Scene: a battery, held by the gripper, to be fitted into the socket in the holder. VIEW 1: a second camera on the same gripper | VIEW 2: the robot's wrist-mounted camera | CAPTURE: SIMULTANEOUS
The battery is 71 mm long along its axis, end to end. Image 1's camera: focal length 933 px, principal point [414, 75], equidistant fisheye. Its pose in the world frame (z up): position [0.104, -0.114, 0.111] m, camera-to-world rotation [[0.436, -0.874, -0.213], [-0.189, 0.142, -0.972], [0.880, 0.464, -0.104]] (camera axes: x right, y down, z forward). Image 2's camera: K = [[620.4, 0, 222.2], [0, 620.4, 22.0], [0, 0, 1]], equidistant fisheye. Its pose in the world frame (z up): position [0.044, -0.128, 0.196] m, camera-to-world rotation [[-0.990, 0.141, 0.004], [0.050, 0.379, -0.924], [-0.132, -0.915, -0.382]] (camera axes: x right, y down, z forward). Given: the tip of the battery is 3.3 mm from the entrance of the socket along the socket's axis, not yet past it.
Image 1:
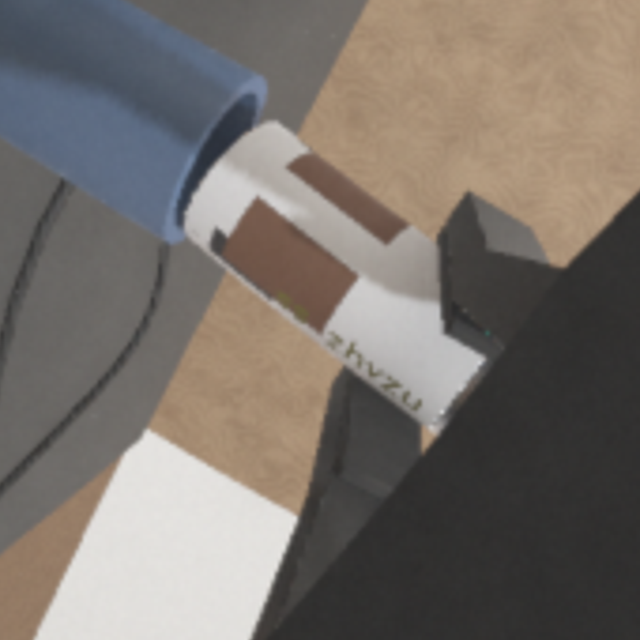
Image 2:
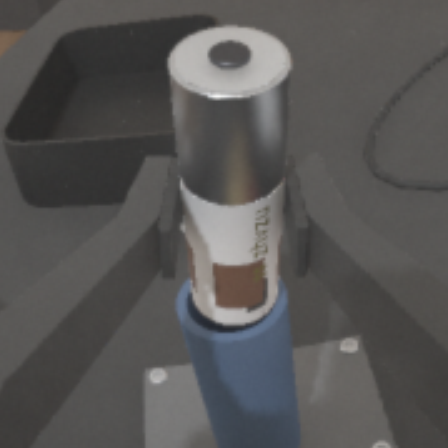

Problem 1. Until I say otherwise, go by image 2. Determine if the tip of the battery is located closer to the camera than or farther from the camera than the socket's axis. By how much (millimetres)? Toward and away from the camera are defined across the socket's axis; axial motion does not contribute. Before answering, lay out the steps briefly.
Image 2: tip at [234, 289], socket at [231, 298]
Image 1: tip at [232, 179], socket at [217, 160]
Let g be the gap along the axis, d the offset away from image 2's camera, and s the offset to the right in image 2
s ≈ 1.3 mm
In image 2 it looks 2.0 mm out along the axis: 0.67 g + 0.74 d = 2.0
In image 1 it looks 3.3 mm out along the axis: 0.97 g + 0.22 d + 0.11 s = 3.3
Solving: g = 3.3 mm, d = -0.3 mm
So: 0.3 mm closer
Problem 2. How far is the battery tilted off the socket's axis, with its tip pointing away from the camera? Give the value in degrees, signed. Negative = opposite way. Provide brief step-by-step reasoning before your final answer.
Tip at [234, 289]
50 mm back along its center line: [231, 143]
If it were straight, that would be at [204, 121]
The difference has a component of 23.1 px closer to the camera
At about 2.73 px/mm, that's 23.1 / 2.73 = 8.5 mm
Its rear end leans asin(8.5 / 50) = 10° that way, so its tip points farther from the camera
So: +10
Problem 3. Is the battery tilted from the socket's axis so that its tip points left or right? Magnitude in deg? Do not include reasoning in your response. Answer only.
5° left
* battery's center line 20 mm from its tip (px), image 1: [339, 264]
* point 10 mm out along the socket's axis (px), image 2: [225, 271]
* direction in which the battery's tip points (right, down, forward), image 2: [0.02, 0.85, 0.53]
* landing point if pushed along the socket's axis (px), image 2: [236, 298]
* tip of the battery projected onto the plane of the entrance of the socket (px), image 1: [213, 168]
